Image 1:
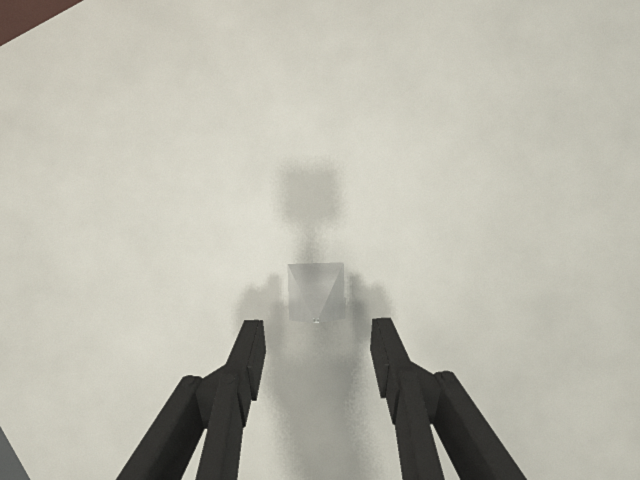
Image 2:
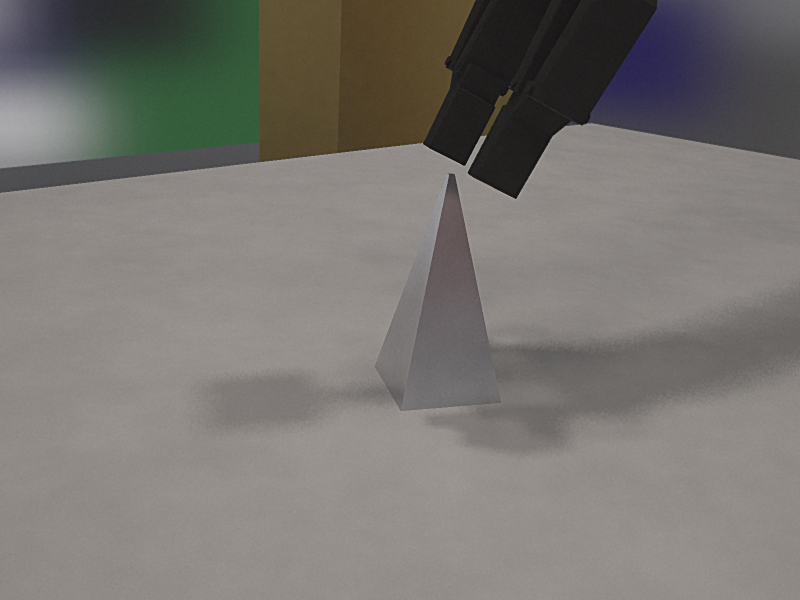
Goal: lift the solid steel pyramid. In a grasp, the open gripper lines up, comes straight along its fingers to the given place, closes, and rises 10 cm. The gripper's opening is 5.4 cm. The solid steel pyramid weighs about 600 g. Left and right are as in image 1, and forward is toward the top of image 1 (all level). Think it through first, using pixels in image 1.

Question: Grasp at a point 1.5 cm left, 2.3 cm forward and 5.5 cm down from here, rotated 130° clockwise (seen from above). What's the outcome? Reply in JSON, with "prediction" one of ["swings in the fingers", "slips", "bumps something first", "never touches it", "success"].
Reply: Open fingertips: (270, 308) and (320, 247)
Their height above the table: 4.6 cm
Way in: clear.
The fingers overlap it by 0.6 cm from their tips.
They meet a corner or a slope.
That's too steep for friction to hold.
Answer: {"prediction": "slips"}
